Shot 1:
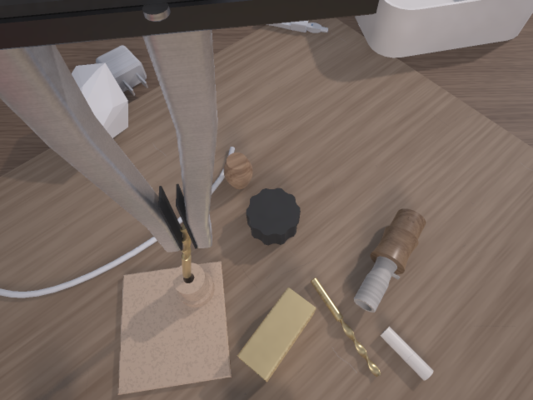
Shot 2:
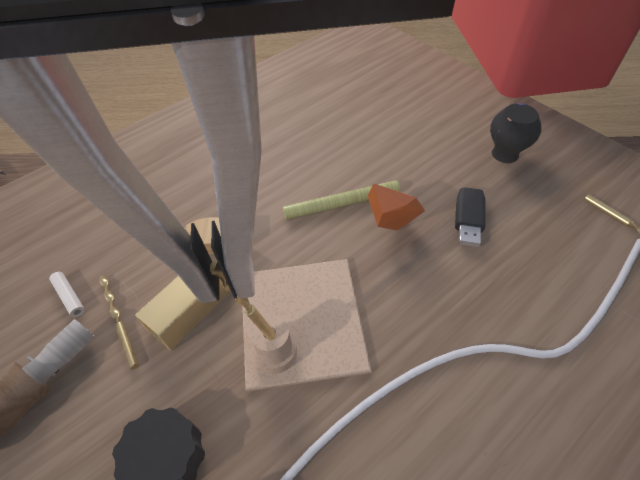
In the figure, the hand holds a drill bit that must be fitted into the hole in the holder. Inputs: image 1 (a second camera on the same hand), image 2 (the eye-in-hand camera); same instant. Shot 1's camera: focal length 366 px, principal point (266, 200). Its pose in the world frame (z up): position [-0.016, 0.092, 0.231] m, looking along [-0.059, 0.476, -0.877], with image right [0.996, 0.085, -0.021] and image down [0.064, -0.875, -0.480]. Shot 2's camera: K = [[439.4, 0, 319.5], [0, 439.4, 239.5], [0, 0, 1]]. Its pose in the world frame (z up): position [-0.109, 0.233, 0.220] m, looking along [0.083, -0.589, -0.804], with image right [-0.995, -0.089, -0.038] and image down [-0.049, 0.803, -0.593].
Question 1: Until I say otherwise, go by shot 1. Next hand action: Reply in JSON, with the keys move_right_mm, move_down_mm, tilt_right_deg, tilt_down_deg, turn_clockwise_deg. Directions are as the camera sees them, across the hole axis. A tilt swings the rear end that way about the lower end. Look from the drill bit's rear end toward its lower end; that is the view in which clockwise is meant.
{"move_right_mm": 1.2, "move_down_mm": 1.9, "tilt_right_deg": -11, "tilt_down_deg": 2, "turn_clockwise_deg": 0}

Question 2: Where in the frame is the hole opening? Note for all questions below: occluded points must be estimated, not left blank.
(188, 278)

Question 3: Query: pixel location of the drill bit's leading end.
(186, 274)

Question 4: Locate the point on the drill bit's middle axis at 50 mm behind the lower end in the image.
(185, 238)

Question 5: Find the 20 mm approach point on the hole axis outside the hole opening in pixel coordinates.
(180, 266)

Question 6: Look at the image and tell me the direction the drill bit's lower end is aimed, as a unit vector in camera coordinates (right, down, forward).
[-0.17, 0.50, 0.85]

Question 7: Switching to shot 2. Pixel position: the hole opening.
(269, 332)

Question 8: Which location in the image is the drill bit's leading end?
(271, 335)

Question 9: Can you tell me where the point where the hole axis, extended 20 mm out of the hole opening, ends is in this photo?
(263, 313)

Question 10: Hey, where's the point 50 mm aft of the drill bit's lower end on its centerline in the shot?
(229, 285)

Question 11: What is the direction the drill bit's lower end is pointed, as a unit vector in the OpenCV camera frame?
[0.23, 0.56, 0.80]

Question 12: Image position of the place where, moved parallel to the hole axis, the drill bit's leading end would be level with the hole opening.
(271, 336)

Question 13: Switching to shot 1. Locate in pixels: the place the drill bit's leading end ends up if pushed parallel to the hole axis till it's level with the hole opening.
(187, 274)
